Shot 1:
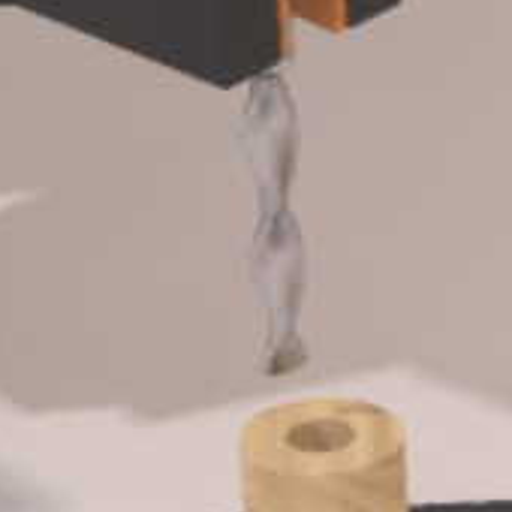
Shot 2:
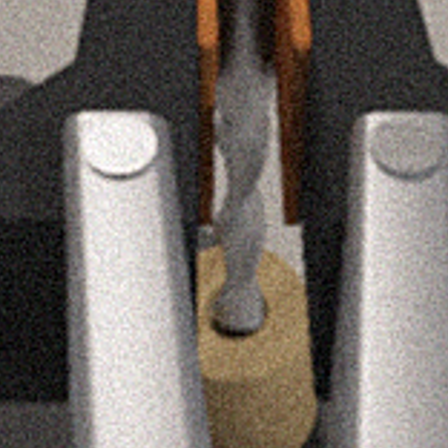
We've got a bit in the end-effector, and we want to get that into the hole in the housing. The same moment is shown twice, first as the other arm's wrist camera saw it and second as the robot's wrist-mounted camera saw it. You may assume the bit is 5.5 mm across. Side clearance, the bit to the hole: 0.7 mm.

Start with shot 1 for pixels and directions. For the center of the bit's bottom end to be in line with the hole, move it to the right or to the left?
right

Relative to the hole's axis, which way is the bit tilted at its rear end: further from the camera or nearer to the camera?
nearer

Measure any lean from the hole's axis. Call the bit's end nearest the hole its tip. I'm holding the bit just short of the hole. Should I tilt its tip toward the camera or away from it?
Toward the camera.

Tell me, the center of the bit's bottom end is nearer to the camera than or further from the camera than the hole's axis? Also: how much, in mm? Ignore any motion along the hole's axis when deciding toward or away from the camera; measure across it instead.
further, 2.9 mm
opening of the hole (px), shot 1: [321, 435]
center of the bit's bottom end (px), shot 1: [283, 366]
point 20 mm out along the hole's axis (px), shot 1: [307, 246]
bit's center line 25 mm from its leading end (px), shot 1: [269, 139]
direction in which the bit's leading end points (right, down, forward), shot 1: [-0.04, 0.78, 0.63]
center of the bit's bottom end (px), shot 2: [236, 317]
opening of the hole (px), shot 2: [236, 310]
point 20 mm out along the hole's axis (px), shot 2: [222, 211]
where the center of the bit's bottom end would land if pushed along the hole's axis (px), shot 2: [240, 346]
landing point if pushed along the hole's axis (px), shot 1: [288, 424]
